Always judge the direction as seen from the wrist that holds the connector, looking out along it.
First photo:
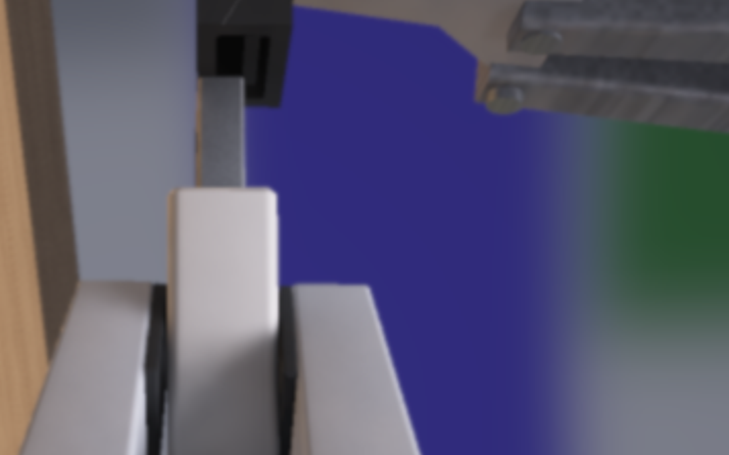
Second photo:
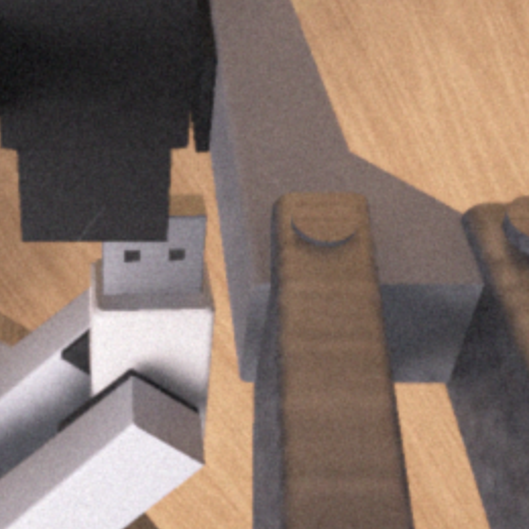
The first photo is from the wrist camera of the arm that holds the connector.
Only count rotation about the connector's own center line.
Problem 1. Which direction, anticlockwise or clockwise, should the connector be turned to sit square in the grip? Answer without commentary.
Anticlockwise
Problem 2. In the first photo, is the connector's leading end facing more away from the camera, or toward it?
Away
